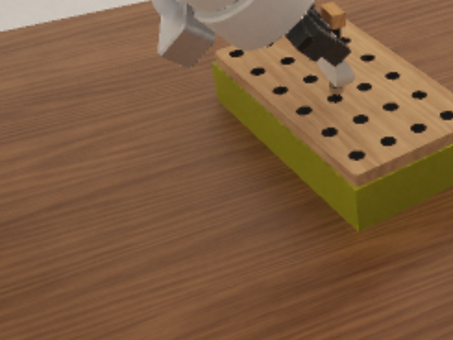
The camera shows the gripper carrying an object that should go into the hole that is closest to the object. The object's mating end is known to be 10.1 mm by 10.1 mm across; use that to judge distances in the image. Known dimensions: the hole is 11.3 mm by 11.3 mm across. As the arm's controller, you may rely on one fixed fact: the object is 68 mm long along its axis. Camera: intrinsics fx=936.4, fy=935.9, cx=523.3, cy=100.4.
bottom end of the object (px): (337, 90)
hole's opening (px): (334, 98)
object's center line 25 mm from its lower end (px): (335, 61)
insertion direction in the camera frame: [-0.03, 0.84, 0.55]
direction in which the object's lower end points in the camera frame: [-0.07, 0.81, 0.58]
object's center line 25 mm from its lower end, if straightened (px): (334, 61)
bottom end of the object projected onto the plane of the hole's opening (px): (337, 99)

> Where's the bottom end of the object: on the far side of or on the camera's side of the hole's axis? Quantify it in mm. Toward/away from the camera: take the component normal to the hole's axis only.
Unclear from this view: probably between 10.0 mm to the camera's side and 1.0 mm to the far side. A closer look or another angle would help.

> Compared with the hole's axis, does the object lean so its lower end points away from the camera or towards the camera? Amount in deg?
3° away

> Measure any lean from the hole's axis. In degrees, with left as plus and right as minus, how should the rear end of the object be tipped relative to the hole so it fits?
+2°
